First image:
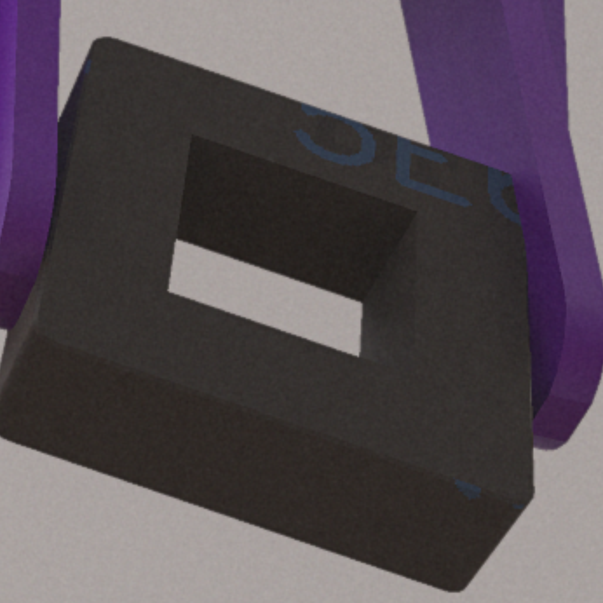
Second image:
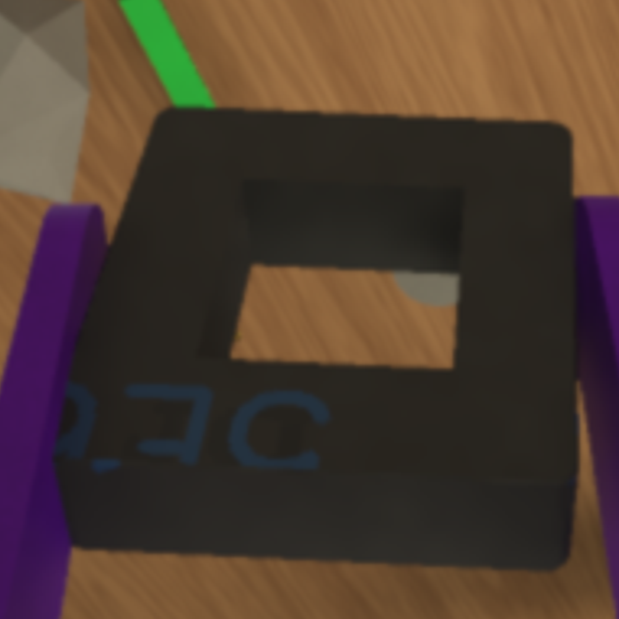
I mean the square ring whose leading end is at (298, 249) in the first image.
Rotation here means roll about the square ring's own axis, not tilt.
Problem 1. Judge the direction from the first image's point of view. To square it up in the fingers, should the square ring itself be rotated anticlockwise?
Yes
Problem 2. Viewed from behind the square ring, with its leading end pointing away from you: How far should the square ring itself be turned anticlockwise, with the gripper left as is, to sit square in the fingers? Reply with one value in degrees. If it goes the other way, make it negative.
-7
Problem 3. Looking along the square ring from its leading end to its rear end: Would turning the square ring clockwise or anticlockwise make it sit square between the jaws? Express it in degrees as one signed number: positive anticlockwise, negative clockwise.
7
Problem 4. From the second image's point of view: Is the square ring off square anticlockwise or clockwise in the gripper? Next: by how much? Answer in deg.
7° clockwise
